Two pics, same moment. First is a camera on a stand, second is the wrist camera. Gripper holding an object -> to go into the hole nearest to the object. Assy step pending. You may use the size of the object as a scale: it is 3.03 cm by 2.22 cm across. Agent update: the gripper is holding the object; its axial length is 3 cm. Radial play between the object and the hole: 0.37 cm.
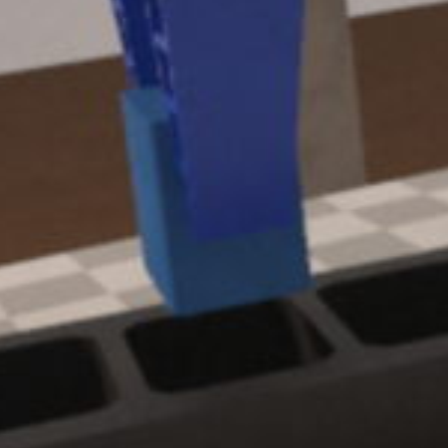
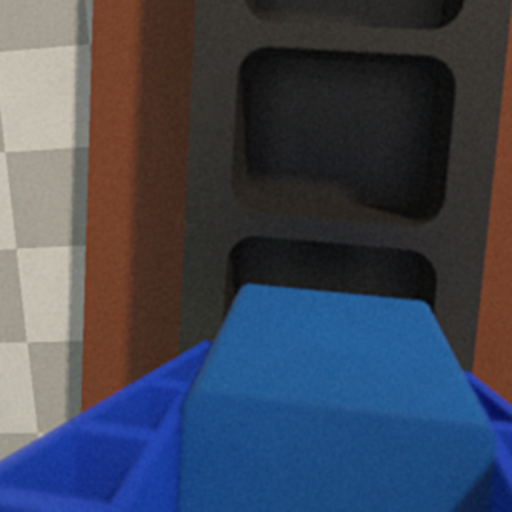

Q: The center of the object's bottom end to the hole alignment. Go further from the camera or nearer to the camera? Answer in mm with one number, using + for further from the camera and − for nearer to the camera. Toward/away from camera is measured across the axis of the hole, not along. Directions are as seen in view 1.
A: -1
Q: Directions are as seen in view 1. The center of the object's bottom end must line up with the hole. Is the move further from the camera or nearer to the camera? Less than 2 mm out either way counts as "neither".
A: neither
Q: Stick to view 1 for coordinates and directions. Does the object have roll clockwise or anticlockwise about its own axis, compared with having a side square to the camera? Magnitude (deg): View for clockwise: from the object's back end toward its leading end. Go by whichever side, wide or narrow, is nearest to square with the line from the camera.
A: 10° anticlockwise
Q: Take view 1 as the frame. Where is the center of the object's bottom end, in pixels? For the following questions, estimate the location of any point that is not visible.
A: (225, 277)
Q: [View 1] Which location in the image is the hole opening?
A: (225, 341)
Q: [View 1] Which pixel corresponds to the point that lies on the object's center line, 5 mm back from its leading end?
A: (222, 248)
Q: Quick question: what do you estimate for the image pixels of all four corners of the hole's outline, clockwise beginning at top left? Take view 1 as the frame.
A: (117, 325), (285, 292), (344, 357), (153, 399)
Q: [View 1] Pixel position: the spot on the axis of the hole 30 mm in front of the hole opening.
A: (202, 164)
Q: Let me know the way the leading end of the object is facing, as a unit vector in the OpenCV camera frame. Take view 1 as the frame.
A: [0.09, 0.98, 0.19]
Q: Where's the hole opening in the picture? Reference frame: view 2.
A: (325, 322)
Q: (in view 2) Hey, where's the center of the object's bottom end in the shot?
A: (328, 359)
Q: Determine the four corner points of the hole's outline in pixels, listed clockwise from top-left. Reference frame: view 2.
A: (227, 233), (440, 252), (424, 412), (219, 388)
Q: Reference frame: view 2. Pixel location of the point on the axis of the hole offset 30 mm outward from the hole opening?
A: (325, 427)
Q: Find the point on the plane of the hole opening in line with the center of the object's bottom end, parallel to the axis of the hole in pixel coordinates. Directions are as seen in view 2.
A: (328, 330)
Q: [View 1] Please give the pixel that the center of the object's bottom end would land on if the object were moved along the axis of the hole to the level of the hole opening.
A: (233, 338)
